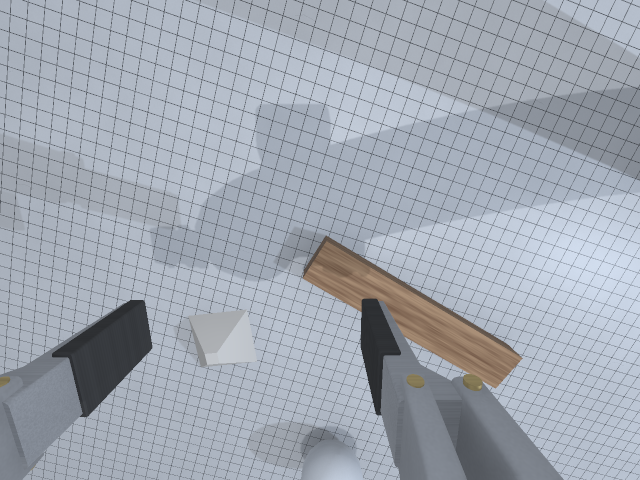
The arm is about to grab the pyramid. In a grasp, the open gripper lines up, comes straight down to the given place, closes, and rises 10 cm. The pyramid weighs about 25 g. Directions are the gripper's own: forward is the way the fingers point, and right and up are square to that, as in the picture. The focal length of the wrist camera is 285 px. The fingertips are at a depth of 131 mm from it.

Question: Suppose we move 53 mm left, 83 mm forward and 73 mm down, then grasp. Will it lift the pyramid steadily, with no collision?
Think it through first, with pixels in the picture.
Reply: Open fingertips: (157, 352) and (278, 351)
Their height above the table: 16 mm
Way in: clear.
The fingers overlap it by 10 mm from their tips.
They meet a corner or a slope.
That's too steep for friction to hold.
Answer: No.

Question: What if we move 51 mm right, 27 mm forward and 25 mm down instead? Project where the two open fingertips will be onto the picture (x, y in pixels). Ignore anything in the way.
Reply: (272, 338) and (442, 337)

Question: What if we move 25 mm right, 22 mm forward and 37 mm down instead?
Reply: (227, 363) and (399, 362)

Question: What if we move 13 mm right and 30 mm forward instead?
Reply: (202, 296) and (376, 295)

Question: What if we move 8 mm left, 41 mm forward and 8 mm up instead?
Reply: (174, 275) and (337, 274)
